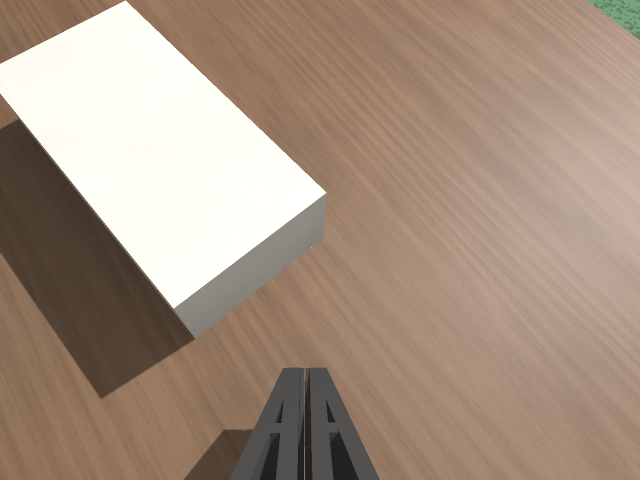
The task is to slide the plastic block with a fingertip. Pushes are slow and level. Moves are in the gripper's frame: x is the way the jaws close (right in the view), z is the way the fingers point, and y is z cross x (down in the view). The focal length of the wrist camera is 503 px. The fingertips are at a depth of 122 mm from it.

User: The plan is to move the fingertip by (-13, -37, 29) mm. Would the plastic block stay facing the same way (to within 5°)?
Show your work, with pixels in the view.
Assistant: The push goes from (304, 393) to (258, 223).
In the view, it goes mostly up.
The center of mass is at (157, 157).
The push's line passes right of the center of mass.
Pushing up, right of the center of mass, turns it counterclockwise.
Answer: No

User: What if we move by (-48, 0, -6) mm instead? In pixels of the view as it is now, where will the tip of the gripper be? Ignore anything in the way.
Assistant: (94, 408)
